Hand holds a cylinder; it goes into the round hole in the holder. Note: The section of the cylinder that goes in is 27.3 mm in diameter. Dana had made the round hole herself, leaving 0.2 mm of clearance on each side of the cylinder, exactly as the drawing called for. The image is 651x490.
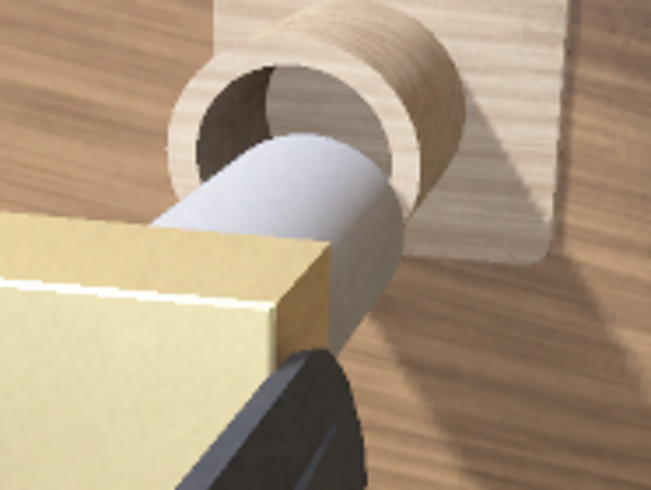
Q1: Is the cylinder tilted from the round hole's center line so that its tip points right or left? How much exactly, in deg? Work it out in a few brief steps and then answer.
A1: Tip at (312, 224)
50 mm back along its center line: (200, 339)
If it were straight, that would be at (202, 339)
The difference has a component of 1.1 px left
At about 8.82 px/mm, that's 1.1 / 8.82 = 0.1 mm
Its tail end leans asin(0.1 / 50) = 0° that way
=> 0°

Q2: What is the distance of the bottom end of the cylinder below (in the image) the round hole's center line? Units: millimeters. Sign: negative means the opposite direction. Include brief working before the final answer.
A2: Tip at (312, 224), round hole at (294, 160)
Gap along the axis ≈ 0.2 mm
Pushed straight in, it lands at (312, 223)
Its miss has a component of 63.4 px toward the bottom of the picture
Scale that way ≈ 6.77 px/mm
Offset = 63.4 / 6.77 = 9.4 mm
=> 9.4

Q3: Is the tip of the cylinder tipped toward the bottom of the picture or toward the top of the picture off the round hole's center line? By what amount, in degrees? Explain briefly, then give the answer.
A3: Tip at (312, 224)
50 mm back along its center line: (200, 339)
If it were straight, that would be at (202, 339)
The difference has a component of 0.3 px toward the top of the picture
At about 8.3 px/mm, that's 0.3 / 8.3 = 0.0 mm
Its tail end leans asin(0.0 / 50) = 0° that way
=> 0°

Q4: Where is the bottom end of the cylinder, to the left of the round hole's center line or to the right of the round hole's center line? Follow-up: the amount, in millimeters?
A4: right, 1.9 mm

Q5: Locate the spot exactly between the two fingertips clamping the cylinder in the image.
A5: (121, 448)

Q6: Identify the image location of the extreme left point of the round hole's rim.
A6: (196, 161)

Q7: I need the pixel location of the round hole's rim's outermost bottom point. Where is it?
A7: (302, 253)

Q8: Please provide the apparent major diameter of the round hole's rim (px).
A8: 200 px

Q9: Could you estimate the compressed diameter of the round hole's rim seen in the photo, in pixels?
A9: 183 px

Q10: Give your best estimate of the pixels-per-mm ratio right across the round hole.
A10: 7.1
